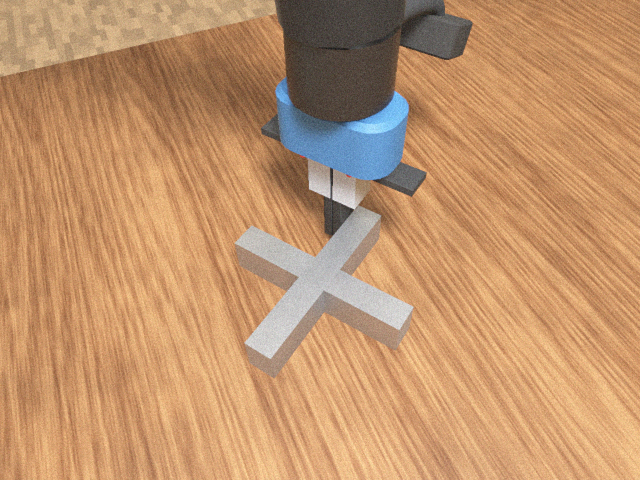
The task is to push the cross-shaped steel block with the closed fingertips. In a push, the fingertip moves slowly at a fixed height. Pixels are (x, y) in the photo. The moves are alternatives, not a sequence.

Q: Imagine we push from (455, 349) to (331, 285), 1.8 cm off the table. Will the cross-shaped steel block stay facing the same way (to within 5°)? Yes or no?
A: Yes

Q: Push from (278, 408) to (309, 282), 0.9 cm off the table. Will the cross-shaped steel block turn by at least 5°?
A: Yes.

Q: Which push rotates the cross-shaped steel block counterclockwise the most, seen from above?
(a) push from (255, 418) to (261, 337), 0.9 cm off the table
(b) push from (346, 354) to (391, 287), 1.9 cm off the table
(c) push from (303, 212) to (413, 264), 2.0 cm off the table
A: (b)

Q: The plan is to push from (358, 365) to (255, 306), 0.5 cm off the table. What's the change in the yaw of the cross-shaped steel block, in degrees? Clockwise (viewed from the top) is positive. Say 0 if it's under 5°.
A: 36

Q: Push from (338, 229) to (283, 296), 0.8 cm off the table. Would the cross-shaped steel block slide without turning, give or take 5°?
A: No

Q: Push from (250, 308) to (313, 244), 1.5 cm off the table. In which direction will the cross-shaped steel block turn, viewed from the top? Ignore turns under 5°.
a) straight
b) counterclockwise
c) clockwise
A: c
